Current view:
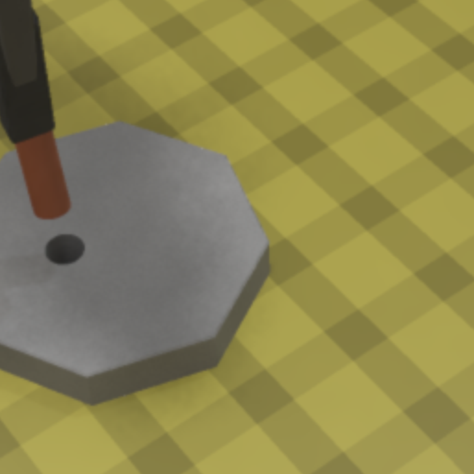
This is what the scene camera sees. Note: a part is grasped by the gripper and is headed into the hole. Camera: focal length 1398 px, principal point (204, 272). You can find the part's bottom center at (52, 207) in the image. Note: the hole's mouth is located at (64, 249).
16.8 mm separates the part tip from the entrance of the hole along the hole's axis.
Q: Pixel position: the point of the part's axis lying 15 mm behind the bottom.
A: (38, 153)
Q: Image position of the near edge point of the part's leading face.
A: (54, 219)
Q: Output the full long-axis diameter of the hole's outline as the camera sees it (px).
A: 40 px
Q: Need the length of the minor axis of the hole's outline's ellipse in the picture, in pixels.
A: 31 px
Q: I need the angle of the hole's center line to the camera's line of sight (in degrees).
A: 40 degrees
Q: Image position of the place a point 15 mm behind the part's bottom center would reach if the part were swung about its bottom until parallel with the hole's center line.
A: (43, 162)
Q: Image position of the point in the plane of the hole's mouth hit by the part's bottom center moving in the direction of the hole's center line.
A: (61, 254)
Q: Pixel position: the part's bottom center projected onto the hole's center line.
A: (55, 202)
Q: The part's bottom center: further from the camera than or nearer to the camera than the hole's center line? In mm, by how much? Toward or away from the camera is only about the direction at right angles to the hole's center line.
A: Nearer, 1.3 mm
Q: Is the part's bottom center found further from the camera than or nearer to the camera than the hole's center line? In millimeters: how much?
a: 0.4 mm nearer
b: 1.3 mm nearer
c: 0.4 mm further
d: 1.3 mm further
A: b
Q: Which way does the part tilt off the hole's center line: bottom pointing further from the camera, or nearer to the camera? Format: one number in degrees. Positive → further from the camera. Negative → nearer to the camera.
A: -12
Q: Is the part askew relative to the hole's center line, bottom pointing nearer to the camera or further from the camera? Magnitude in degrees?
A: Nearer, 12 degrees
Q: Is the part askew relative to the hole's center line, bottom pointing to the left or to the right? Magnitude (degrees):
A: Right, 3 degrees
